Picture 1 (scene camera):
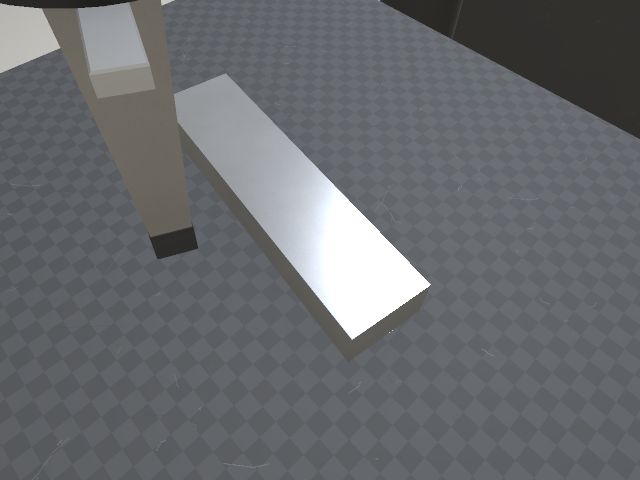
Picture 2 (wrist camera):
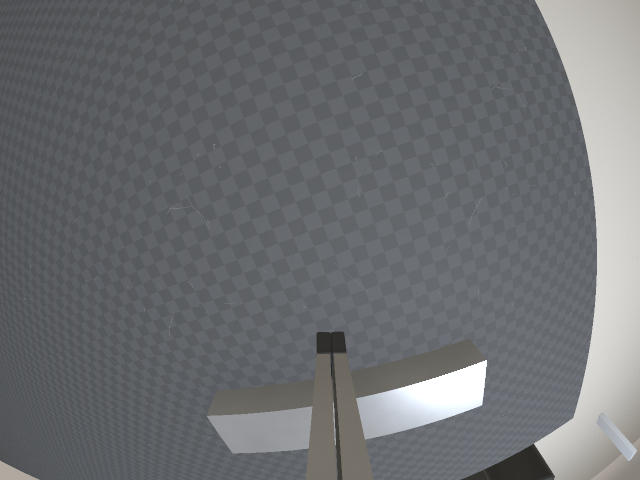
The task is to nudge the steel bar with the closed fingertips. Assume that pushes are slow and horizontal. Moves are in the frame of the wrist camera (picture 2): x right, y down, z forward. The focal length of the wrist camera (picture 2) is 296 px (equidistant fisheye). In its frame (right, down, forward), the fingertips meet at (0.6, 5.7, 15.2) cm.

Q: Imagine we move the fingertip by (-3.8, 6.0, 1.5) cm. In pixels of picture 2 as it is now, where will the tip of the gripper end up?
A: (270, 418)

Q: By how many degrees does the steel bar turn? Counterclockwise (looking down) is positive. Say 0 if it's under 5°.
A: 16

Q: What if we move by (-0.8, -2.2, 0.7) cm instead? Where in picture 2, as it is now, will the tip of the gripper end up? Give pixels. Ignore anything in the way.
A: (315, 303)

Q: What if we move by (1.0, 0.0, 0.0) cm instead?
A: (349, 344)

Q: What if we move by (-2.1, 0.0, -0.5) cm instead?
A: (289, 348)

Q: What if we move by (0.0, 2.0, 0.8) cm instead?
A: (329, 372)

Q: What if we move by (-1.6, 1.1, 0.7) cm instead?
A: (302, 358)
